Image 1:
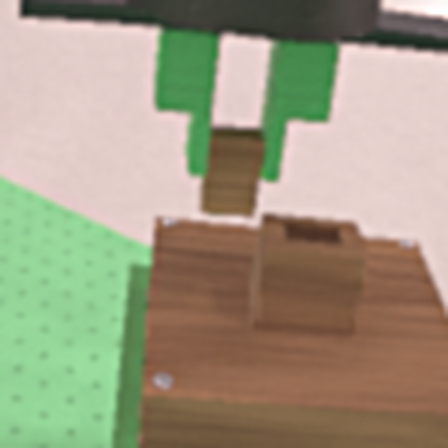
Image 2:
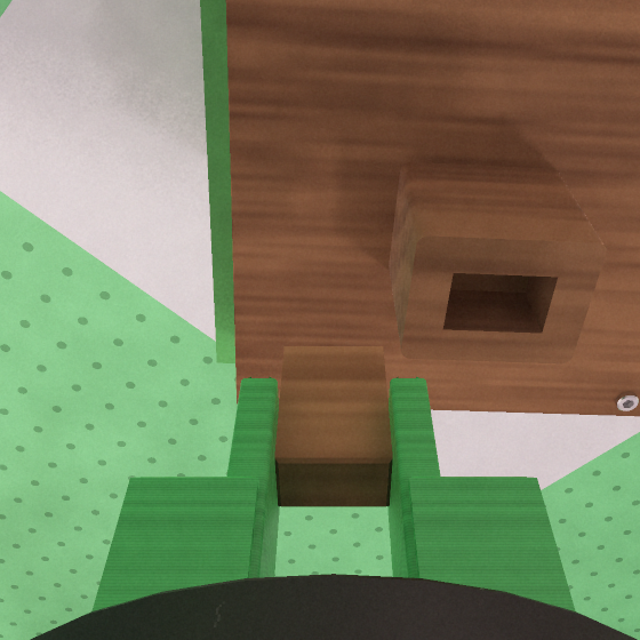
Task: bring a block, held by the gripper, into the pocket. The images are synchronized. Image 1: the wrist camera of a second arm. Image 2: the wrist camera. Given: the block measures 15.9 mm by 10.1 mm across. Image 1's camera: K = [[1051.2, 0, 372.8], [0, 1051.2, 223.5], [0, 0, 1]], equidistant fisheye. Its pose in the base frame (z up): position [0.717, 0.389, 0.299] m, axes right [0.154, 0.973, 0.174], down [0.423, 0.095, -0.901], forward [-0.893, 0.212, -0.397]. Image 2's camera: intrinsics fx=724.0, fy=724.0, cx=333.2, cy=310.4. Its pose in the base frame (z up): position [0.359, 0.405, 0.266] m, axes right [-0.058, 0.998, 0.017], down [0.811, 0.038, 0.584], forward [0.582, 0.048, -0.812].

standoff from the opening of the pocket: 8.8 mm

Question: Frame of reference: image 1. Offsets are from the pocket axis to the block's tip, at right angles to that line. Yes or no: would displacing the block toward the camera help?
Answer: No

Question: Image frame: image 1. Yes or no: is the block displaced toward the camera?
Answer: Yes

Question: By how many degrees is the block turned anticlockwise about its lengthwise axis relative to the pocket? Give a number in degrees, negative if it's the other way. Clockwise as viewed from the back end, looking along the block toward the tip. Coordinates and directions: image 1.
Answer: 3

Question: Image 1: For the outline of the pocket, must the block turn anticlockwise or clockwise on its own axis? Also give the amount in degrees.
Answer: 3° clockwise
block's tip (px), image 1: (226, 209)
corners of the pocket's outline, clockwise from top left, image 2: (453, 272), (558, 277), (542, 333), (442, 329)
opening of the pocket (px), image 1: (313, 234)
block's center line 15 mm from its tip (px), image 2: (333, 434)
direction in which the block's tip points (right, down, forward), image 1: [-0.16, 0.89, 0.42]
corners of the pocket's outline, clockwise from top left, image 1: (283, 223), (339, 228), (343, 245), (286, 239)
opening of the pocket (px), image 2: (499, 304)
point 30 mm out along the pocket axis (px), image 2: (543, 430)
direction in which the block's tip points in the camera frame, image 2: [0.00, -0.60, 0.80]
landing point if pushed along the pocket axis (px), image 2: (332, 335)

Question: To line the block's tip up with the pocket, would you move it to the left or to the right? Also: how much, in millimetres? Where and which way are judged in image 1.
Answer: 26.6 mm right

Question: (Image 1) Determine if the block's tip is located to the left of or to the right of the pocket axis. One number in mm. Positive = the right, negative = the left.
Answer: -26.6
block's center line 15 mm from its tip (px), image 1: (232, 162)
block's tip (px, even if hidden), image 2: (333, 368)
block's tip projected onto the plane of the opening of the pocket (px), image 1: (223, 237)
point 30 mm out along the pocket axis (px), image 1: (328, 142)
